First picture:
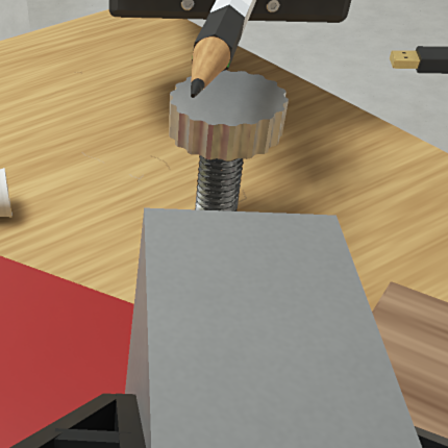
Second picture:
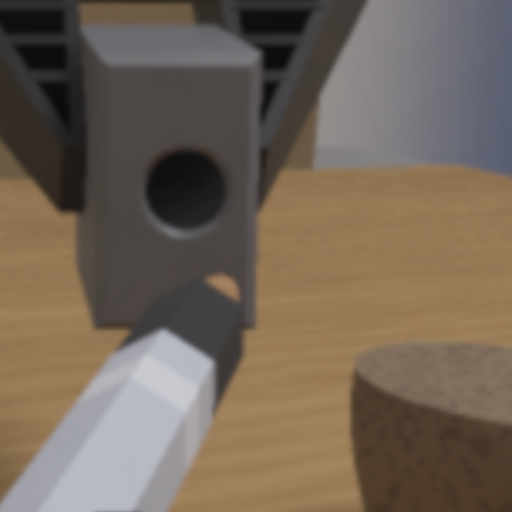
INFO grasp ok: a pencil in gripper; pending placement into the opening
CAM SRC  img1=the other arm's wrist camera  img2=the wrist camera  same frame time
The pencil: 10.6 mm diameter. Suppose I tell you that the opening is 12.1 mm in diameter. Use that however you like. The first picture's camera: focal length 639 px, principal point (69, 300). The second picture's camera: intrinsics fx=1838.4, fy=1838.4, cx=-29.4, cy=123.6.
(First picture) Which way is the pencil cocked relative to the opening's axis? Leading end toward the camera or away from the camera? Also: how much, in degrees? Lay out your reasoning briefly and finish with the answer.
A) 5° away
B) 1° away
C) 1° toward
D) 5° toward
Leading end at (192, 95)
50 mm back along its center line: (230, 15)
If it were straight, that would be at (179, 6)
The difference has a component of 16.2 px away from the camera
At about 3.66 px/mm, that's 16.2 / 3.66 = 4.4 mm
Its rear end leans asin(4.4 / 50) = 5° that way, so its leading end points toward the camera
So: D
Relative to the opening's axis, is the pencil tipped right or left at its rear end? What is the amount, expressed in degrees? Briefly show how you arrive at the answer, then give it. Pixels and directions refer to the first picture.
Leading end at (192, 95)
50 mm back along its center line: (230, 15)
If it were straight, that would be at (179, 6)
The difference has a component of 49.4 px right
At about 3.79 px/mm, that's 49.4 / 3.79 = 13.0 mm
Its rear end leans asin(13.0 / 50) = 15° that way, so its leading end points left
So: Right, 15°
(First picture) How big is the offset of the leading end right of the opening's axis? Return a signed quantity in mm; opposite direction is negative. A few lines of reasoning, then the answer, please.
Leading end at (192, 95), opening at (204, 311)
Gap along the axis ≈ 64.5 mm
Pushed straight in, it lands at (223, 306)
Its miss has a component of 20.0 px right
Scale that way ≈ 6.81 px/mm
Offset = 20.0 / 6.81 = 2.9 mm
So: +2.9
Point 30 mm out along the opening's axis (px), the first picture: (190, 193)
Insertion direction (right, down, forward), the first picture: [-0.06, 0.71, -0.70]
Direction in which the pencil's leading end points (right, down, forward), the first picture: [-0.33, 0.66, -0.68]
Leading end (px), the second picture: (229, 277)
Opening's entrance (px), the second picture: (186, 191)
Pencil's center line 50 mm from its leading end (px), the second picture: (147, 410)
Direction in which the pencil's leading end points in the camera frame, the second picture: [0.27, -0.15, 0.95]
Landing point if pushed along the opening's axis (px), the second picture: (168, 183)
